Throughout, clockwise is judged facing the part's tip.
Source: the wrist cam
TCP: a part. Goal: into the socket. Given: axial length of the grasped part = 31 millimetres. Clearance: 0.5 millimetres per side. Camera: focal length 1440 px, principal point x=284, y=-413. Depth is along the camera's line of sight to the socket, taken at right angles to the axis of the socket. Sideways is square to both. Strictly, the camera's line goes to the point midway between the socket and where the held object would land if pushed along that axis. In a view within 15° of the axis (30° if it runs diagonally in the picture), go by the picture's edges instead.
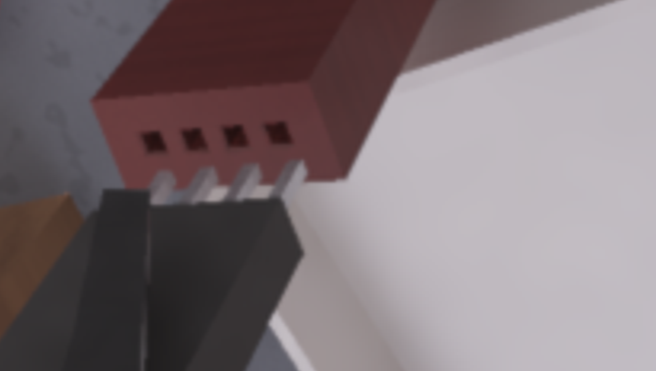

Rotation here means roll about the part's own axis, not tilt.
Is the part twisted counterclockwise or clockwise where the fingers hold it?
clockwise
